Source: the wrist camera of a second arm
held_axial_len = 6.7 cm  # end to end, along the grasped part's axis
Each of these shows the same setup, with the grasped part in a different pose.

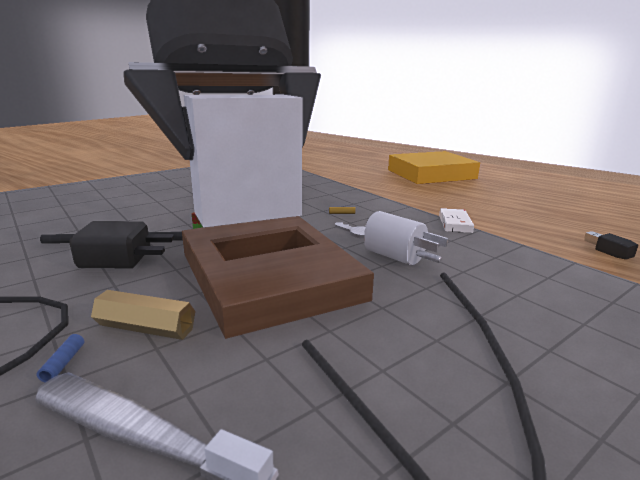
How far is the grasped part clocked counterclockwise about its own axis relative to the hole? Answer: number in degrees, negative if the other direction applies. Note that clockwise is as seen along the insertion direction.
-2

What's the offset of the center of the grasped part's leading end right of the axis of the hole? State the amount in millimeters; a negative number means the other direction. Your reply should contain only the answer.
-9.6

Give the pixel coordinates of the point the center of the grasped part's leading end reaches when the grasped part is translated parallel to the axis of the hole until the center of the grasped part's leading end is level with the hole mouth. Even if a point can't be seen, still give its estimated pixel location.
(250, 259)

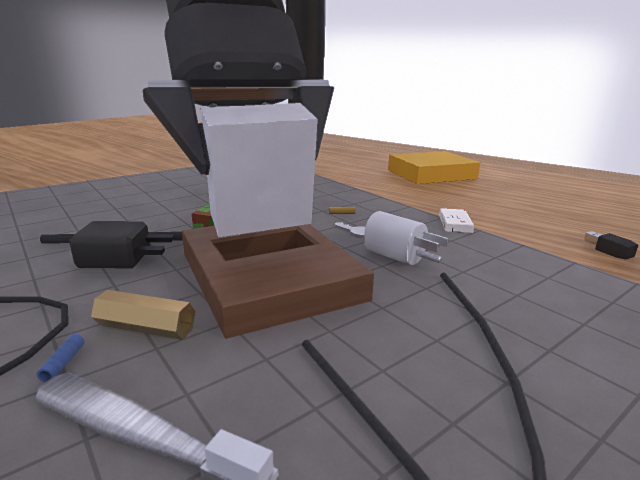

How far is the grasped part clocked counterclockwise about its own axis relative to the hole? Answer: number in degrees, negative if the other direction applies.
-5

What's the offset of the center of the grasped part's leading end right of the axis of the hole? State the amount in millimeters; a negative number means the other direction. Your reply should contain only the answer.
-2.0

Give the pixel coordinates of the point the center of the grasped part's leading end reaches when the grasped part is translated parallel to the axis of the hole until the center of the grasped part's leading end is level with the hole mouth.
(262, 251)

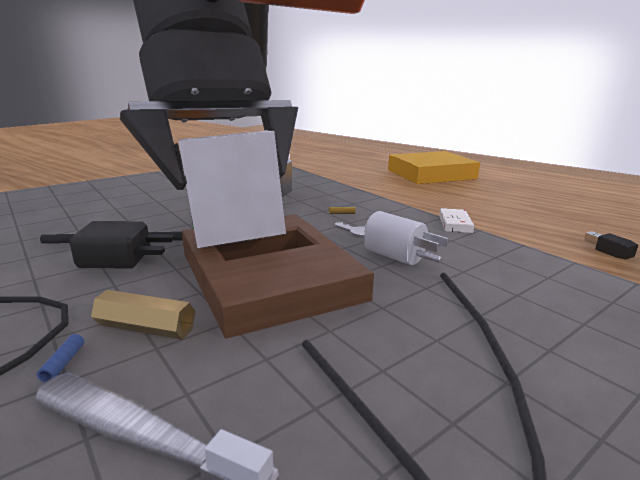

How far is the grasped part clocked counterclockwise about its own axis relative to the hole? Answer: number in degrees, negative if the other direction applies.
-9

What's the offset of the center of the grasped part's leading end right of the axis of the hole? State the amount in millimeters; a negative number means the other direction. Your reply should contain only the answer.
-16.2

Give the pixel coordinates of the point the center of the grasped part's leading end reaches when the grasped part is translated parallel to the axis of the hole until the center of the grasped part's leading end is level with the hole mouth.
(240, 240)

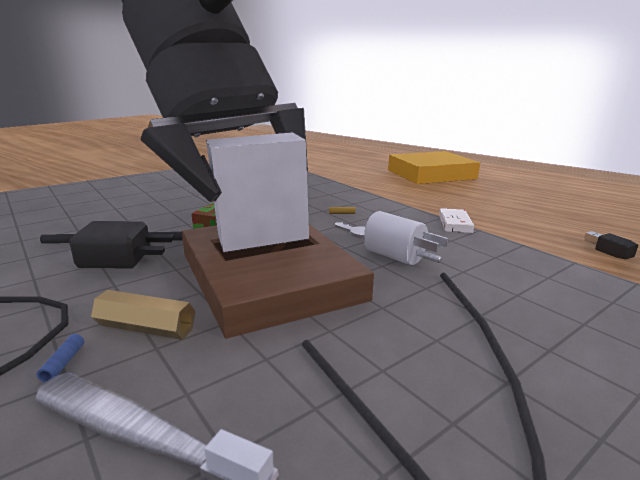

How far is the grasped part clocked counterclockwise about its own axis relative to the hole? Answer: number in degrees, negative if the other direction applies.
-7

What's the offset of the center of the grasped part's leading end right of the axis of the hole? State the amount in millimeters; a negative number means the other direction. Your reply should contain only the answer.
-0.9

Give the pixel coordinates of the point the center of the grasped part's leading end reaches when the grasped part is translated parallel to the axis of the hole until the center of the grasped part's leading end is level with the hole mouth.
(263, 239)

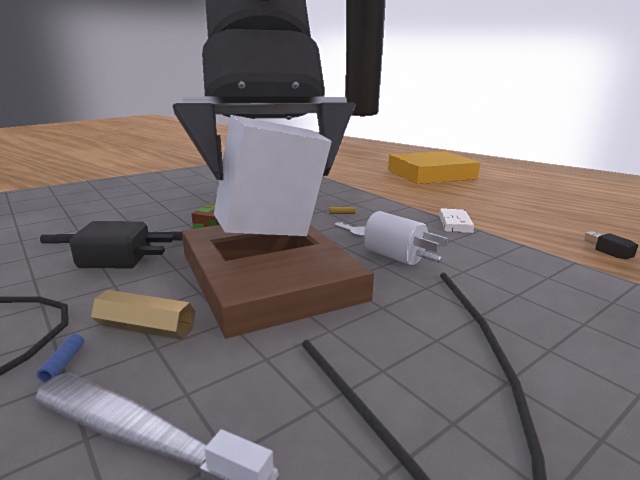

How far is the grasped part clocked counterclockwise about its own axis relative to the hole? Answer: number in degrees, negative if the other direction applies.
0

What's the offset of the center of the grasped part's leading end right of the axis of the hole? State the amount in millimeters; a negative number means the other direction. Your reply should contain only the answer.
-2.2

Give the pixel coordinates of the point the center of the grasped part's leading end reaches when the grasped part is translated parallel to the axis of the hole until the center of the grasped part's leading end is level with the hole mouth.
(261, 240)

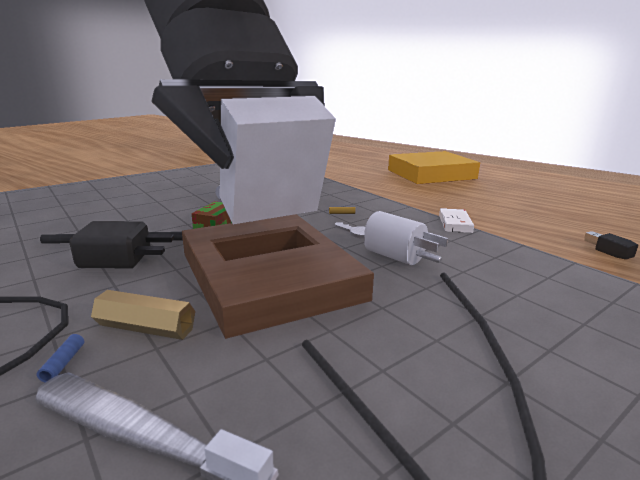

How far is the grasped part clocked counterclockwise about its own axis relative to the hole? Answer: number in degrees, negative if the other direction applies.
1

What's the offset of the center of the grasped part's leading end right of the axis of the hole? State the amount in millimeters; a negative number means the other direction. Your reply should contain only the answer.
3.7

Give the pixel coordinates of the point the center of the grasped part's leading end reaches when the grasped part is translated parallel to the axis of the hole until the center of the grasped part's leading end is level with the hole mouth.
(270, 241)

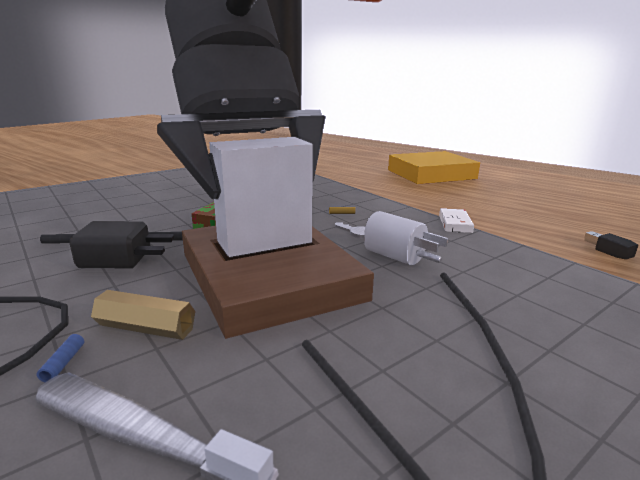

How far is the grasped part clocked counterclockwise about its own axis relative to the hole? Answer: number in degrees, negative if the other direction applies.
0

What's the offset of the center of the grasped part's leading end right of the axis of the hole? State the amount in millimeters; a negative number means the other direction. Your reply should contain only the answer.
0.0

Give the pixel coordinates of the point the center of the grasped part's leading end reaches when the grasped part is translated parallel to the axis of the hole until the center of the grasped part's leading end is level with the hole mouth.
(264, 241)

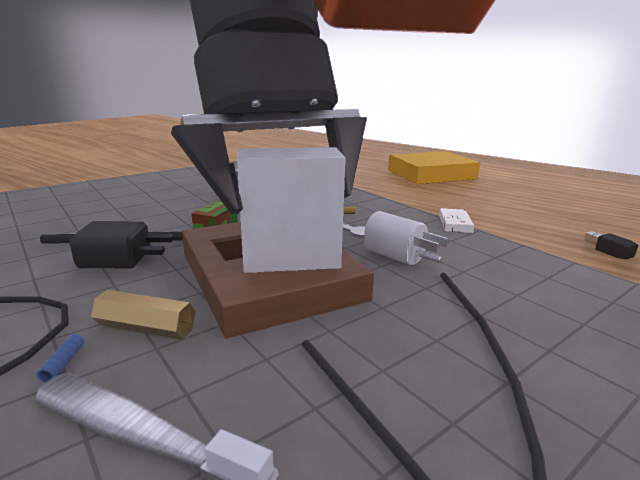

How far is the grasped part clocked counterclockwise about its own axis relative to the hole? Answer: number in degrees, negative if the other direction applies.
-19

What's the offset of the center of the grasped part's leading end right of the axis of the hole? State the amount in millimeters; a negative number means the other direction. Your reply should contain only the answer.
17.0

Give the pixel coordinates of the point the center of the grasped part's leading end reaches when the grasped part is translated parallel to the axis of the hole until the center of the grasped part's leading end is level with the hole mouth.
(291, 260)
